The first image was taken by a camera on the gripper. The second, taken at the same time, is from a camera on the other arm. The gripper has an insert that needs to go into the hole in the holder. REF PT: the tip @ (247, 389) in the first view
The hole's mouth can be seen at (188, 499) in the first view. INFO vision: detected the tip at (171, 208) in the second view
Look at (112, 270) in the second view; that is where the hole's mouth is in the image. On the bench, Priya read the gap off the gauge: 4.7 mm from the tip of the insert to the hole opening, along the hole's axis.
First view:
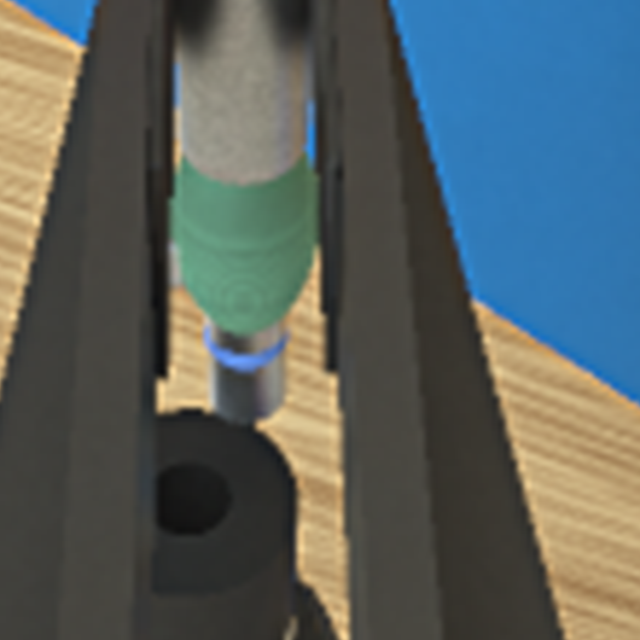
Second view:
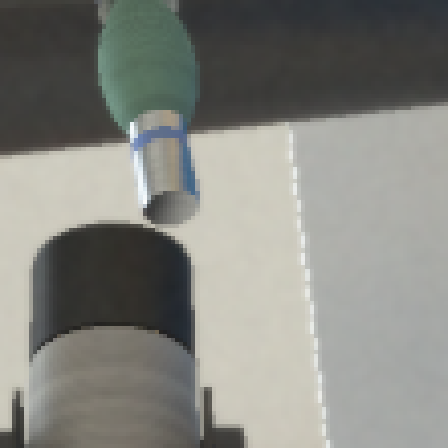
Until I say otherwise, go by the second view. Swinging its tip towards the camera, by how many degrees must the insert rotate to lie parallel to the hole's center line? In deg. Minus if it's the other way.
-1
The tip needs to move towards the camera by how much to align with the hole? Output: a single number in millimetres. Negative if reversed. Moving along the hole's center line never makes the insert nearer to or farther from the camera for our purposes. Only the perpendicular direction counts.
-3.6
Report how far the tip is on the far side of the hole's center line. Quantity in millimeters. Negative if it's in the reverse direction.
-3.6
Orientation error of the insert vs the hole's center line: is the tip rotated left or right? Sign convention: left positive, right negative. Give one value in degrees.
-6
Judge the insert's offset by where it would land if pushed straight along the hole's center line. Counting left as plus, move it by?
6.0 mm
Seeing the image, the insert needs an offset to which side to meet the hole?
The left
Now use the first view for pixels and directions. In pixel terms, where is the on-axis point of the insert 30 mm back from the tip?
(243, 112)
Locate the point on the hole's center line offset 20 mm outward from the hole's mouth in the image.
(192, 299)
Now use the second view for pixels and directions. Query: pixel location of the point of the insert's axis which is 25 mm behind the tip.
(141, 29)
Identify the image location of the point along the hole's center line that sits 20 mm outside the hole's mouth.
(111, 115)
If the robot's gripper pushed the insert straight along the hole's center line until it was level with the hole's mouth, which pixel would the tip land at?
(172, 247)
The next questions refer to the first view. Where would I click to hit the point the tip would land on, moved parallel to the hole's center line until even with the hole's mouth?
(245, 434)
